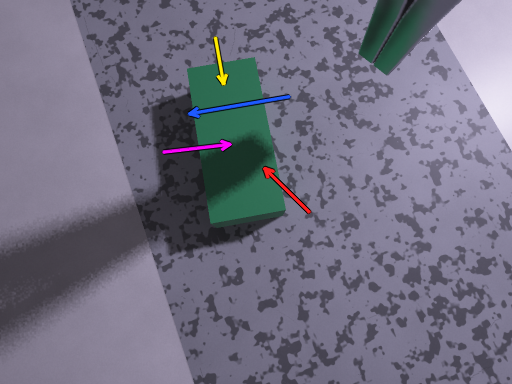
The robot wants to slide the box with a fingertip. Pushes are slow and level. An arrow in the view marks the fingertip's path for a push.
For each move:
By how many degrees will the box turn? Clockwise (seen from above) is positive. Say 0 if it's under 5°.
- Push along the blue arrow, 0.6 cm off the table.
-55
